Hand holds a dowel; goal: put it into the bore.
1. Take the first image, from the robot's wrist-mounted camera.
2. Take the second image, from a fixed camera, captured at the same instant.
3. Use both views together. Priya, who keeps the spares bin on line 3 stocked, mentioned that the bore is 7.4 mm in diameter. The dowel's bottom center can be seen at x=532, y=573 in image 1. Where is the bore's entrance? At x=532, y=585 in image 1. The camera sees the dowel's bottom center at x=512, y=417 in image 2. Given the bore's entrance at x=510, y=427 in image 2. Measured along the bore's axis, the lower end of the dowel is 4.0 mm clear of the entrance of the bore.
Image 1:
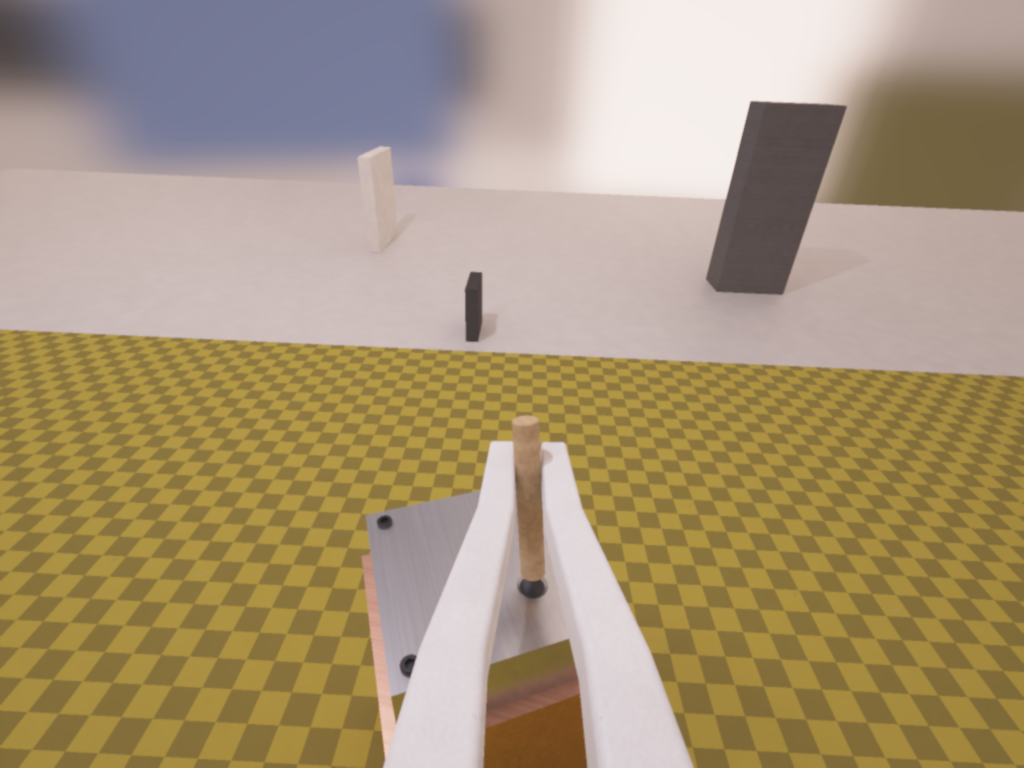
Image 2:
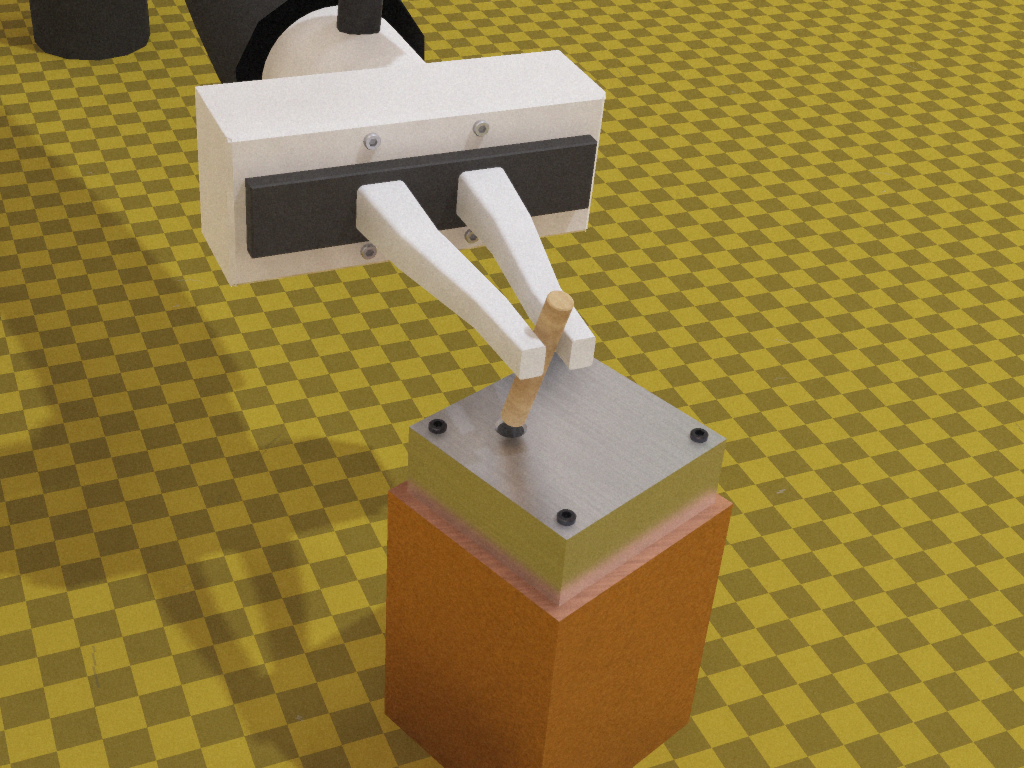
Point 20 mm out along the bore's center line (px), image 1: x=536, y=537
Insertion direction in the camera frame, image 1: [-0.03, 0.84, 0.53]
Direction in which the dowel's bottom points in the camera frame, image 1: [0.05, 0.96, 0.28]
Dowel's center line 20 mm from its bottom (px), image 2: x=532, y=369
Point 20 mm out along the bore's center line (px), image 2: x=515, y=368
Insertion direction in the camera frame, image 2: [-0.06, 0.81, 0.58]
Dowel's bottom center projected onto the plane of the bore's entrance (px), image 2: x=512, y=429
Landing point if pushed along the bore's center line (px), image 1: x=532, y=582

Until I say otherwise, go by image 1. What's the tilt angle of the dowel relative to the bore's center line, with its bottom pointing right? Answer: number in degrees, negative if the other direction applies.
7

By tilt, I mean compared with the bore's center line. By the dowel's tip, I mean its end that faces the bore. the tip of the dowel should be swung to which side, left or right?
left

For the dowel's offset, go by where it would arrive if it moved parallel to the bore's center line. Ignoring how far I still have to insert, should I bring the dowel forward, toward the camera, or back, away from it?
I should bring it forward.

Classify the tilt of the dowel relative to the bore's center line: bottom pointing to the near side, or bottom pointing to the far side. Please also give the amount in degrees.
Near side, 15 degrees

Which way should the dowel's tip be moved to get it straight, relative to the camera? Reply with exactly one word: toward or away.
away
